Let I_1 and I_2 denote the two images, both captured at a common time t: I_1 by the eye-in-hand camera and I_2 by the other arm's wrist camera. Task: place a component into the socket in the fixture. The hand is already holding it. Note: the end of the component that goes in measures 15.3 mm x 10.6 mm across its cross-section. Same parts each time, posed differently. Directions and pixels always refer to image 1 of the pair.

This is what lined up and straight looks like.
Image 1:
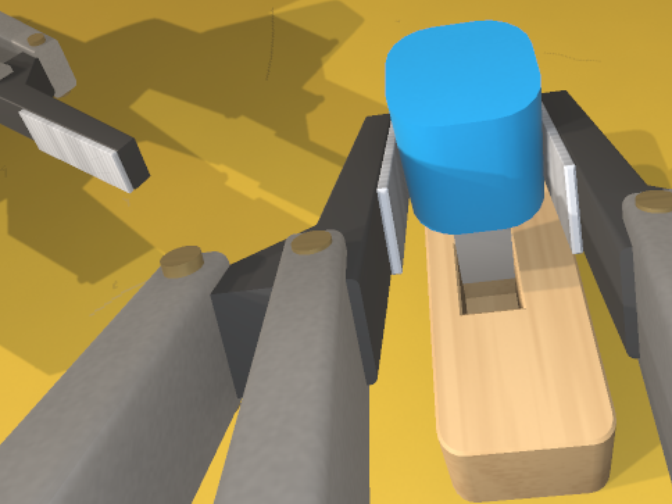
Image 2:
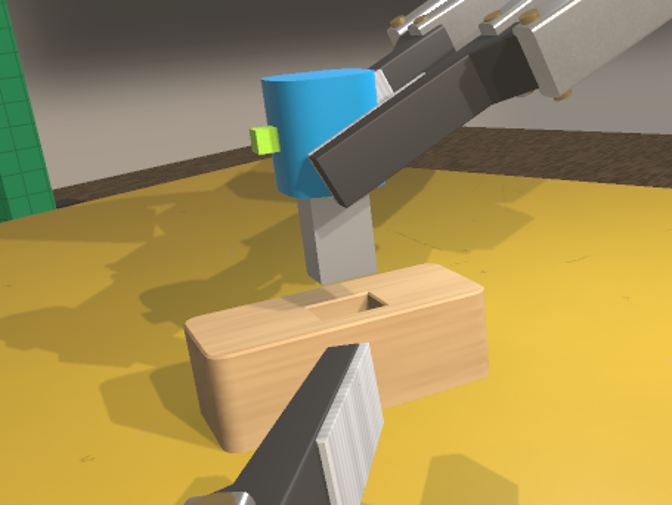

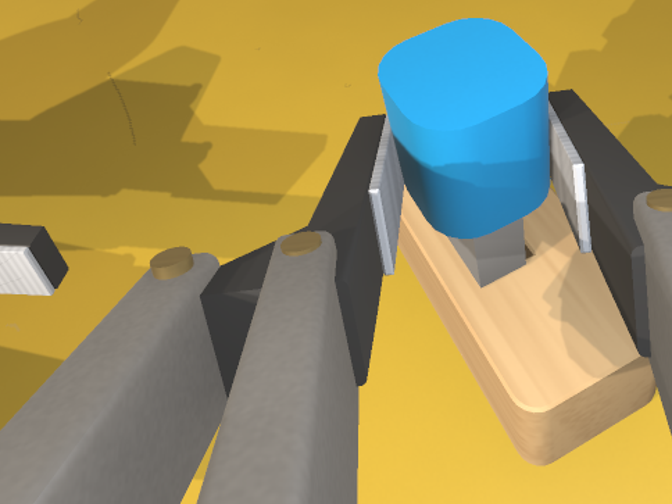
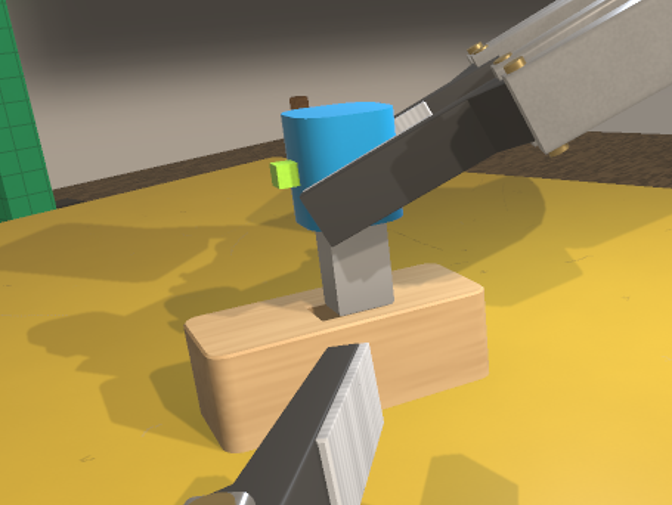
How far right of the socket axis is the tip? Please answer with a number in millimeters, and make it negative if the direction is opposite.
-0.5
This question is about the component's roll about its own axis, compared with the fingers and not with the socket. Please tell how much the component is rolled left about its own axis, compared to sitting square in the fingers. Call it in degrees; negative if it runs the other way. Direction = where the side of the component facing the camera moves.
-24
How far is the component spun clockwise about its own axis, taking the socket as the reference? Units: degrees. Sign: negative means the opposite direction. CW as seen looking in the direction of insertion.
0
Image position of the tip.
(484, 250)
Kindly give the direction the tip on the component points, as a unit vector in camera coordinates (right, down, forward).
[0.15, 0.74, 0.66]

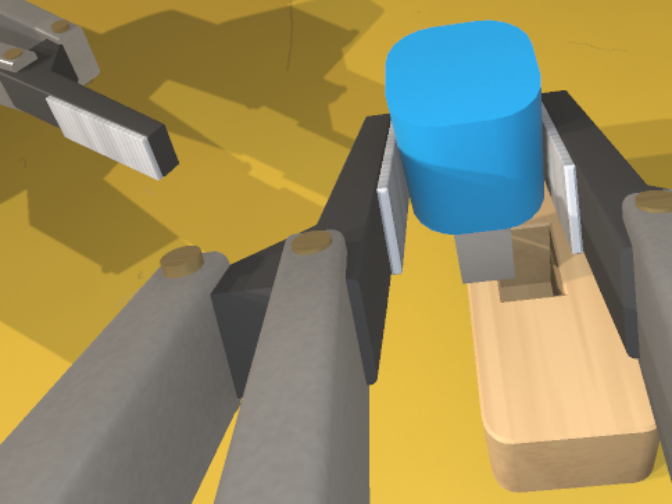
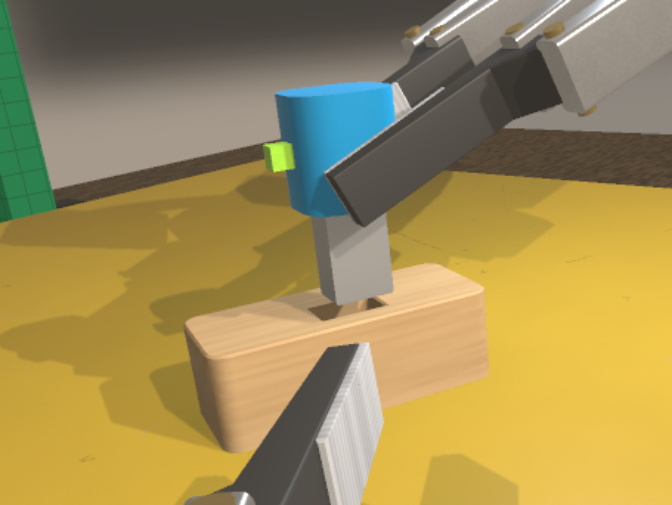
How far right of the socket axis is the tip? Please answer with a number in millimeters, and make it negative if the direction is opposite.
-8.7
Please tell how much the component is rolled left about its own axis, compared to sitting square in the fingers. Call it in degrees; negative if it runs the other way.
0
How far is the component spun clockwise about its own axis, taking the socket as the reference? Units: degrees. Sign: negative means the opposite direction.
0
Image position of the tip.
(484, 250)
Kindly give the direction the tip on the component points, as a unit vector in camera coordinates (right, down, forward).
[0.15, 0.74, 0.66]

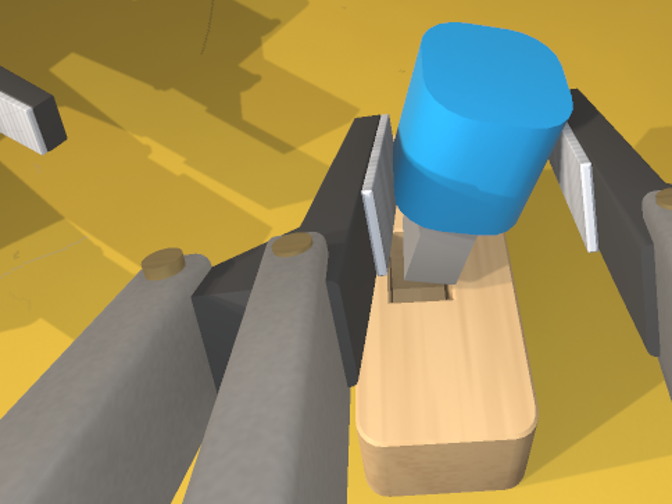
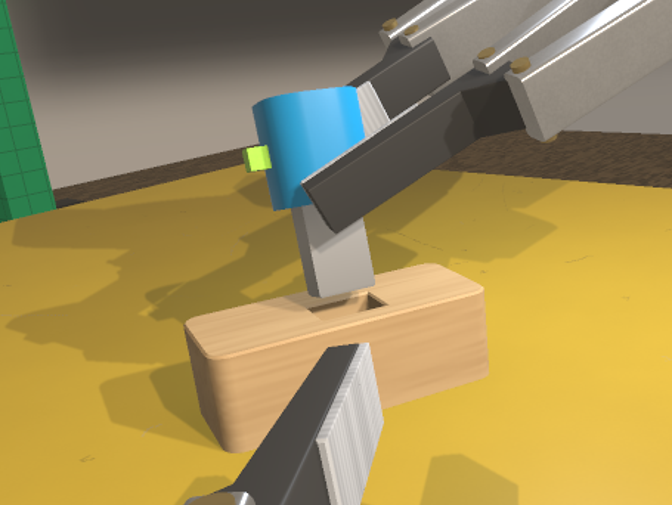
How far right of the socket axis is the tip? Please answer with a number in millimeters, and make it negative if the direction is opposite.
1.7
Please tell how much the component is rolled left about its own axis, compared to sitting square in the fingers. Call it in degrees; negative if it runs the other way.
0
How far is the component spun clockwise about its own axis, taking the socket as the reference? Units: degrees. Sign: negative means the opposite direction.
1
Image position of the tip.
(427, 252)
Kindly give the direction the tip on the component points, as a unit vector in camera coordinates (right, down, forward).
[-0.20, 0.74, 0.64]

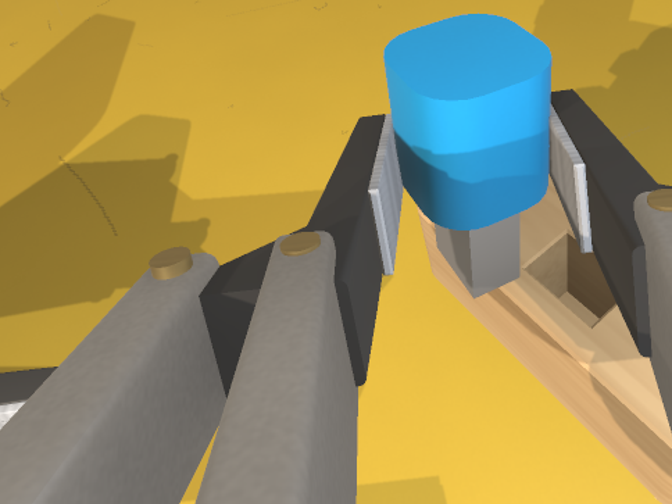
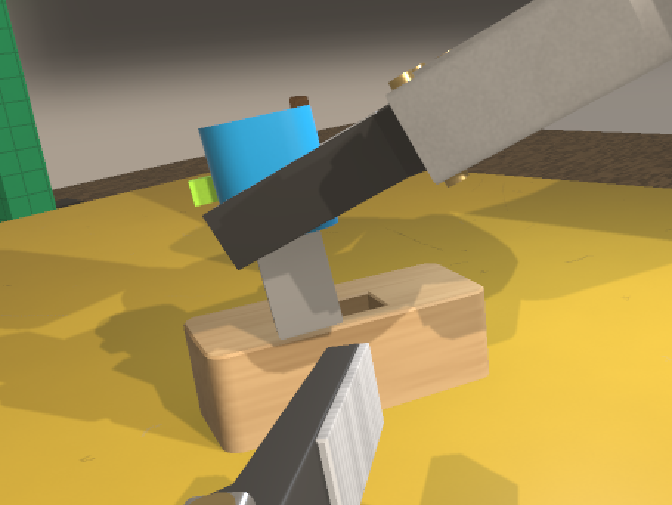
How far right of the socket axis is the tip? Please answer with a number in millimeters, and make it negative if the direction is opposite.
-20.1
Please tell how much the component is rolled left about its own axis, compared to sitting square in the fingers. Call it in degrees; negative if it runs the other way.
-25
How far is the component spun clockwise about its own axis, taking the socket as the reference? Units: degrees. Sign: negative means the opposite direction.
11
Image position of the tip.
(477, 264)
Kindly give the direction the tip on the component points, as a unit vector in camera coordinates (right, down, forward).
[0.10, 0.83, 0.55]

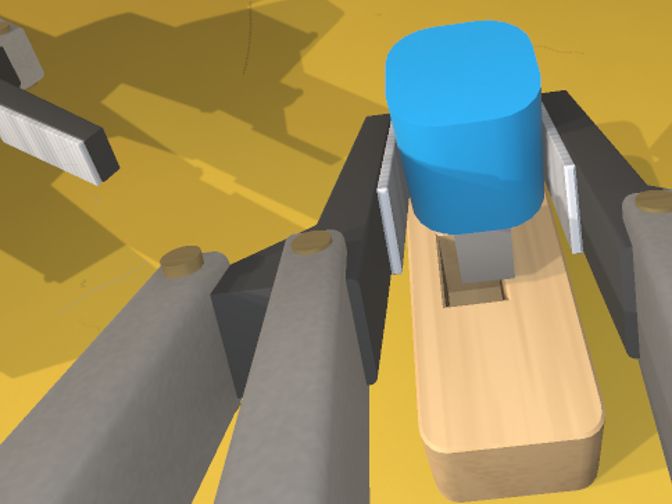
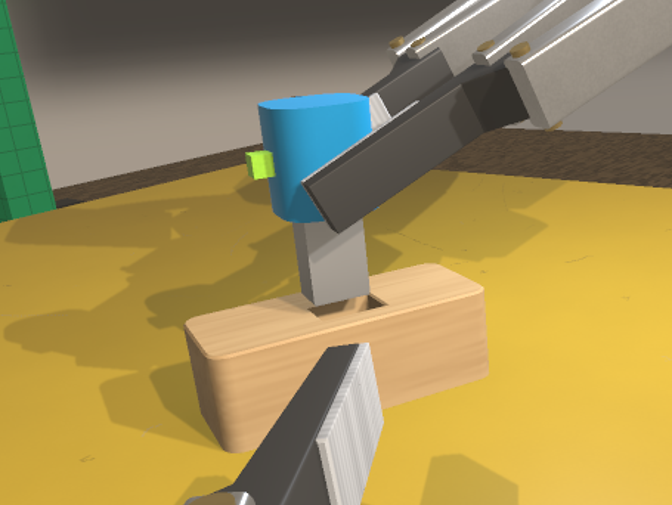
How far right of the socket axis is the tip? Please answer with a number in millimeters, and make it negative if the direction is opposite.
3.1
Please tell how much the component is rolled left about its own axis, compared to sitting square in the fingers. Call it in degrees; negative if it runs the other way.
0
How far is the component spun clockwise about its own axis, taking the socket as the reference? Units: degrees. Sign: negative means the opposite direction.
1
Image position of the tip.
(484, 250)
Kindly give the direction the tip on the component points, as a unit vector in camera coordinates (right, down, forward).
[0.15, 0.74, 0.66]
